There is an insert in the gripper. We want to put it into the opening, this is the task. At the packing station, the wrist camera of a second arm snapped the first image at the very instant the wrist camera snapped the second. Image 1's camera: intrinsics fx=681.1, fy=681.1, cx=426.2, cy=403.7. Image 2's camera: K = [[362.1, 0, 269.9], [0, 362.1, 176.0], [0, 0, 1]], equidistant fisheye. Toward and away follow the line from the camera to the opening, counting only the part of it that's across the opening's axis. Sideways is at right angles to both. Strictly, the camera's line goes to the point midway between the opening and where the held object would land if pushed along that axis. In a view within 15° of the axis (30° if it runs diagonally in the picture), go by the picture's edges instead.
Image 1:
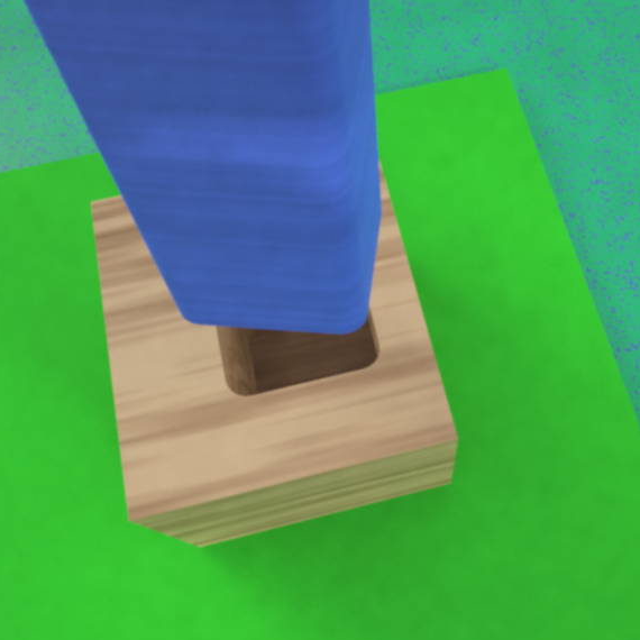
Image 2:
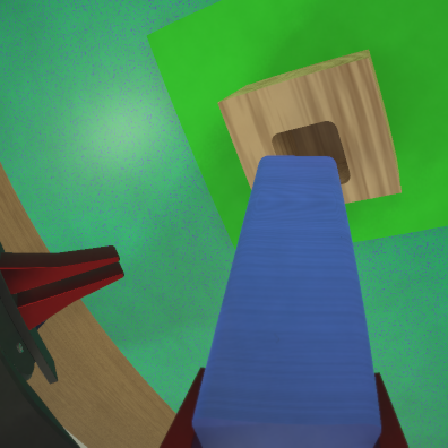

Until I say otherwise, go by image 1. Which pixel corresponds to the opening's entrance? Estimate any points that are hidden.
[292, 312]

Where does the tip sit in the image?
[285, 255]

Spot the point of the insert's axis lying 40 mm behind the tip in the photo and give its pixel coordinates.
[233, 47]

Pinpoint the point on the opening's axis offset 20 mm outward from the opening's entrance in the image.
[272, 266]

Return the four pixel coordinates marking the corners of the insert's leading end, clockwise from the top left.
[215, 185], [384, 196], [364, 335], [173, 323]

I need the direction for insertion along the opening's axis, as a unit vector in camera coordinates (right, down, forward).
[0.00, 0.31, 0.95]

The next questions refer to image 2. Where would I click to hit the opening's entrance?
[311, 158]

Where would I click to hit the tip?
[297, 190]

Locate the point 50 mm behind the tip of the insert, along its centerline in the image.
[295, 265]

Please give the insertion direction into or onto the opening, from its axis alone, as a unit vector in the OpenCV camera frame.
[0.26, -0.42, 0.87]

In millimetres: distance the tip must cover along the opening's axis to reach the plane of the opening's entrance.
27.1 mm

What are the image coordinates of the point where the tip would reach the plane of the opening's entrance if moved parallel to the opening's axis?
[307, 166]

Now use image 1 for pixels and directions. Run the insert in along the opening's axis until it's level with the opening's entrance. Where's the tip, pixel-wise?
[309, 320]

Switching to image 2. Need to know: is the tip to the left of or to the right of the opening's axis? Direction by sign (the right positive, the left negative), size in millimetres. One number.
-0.1

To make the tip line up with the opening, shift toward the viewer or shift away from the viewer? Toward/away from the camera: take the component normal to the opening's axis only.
toward

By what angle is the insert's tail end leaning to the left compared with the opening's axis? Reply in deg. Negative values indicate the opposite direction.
-10

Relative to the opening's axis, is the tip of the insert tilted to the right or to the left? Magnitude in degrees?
left, 10°

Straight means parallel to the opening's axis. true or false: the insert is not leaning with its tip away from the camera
false

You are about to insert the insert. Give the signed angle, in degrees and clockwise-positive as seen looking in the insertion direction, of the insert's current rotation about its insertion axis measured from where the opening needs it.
+19°

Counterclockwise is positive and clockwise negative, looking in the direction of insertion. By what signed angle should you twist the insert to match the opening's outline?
+19°
